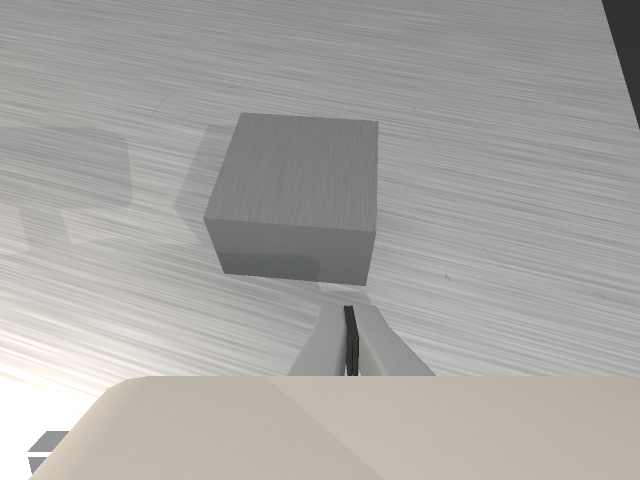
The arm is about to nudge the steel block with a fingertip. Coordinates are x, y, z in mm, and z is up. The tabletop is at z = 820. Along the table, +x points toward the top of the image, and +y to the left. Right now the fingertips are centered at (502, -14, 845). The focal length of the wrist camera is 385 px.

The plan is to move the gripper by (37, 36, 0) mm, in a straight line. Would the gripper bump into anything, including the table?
Yes

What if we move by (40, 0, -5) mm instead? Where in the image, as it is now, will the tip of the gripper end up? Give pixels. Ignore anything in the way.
(343, 240)

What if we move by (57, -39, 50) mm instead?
(465, 100)

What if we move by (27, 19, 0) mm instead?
(296, 259)

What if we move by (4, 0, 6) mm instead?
(348, 304)

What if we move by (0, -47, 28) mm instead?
(513, 284)

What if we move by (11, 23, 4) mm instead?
(282, 289)
